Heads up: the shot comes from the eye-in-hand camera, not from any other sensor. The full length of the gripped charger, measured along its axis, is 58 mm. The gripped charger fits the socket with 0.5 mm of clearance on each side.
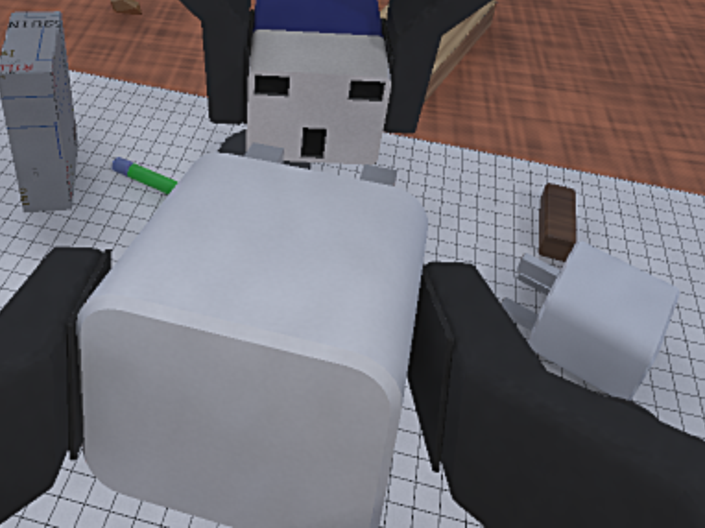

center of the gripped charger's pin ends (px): x=318, y=205
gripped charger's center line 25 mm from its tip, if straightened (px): x=321, y=312
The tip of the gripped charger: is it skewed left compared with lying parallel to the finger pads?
no
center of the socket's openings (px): x=316, y=119
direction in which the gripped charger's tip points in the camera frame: [0.24, -0.37, 0.90]
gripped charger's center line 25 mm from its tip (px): x=287, y=282
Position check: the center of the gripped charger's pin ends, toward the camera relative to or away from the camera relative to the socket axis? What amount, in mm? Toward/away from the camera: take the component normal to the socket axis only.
toward, 6 mm
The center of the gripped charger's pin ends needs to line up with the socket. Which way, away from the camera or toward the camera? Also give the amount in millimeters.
away, 6 mm
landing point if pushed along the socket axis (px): x=315, y=98
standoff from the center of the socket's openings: 34 mm
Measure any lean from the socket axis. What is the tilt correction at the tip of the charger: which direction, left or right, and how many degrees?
Left, 13°
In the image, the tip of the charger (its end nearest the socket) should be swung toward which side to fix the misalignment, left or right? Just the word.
left
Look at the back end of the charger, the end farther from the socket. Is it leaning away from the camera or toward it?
Toward it
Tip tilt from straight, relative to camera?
15° away from the camera.
